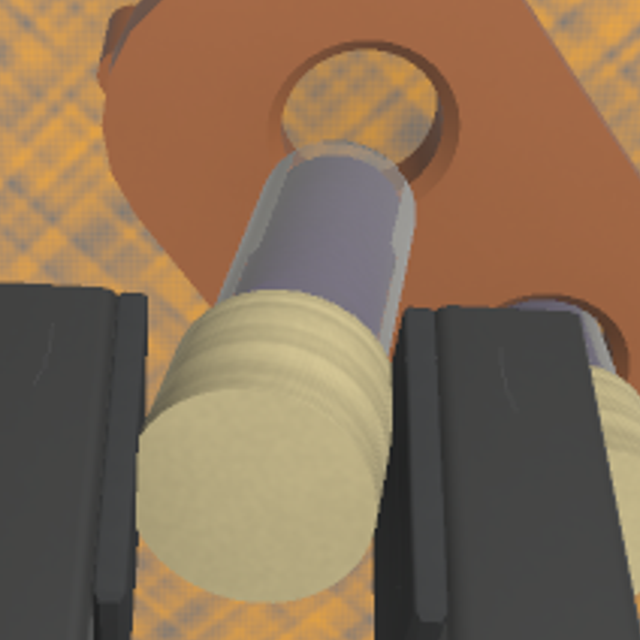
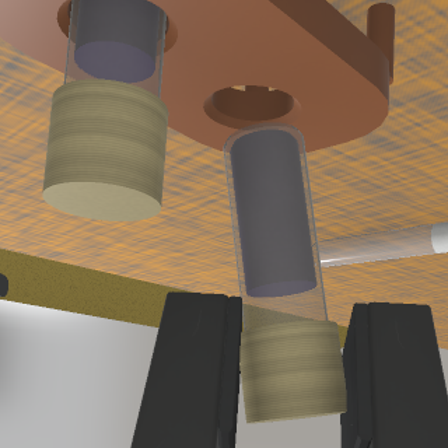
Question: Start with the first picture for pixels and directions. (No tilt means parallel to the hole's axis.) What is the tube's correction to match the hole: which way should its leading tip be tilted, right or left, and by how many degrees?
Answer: Left, 9 degrees
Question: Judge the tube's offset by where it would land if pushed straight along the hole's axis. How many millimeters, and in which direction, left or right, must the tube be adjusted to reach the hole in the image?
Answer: 3.1 mm, right
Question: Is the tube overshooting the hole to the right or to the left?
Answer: left
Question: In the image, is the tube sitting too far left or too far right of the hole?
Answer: Left
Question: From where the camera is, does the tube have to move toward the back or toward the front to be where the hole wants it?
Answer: front
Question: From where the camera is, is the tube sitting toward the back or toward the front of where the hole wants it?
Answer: back
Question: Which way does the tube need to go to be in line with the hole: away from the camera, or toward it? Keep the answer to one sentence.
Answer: It needs to go toward the camera.
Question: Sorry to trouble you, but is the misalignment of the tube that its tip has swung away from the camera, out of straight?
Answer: Yes
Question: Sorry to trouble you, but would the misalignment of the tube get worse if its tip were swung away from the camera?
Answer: Yes
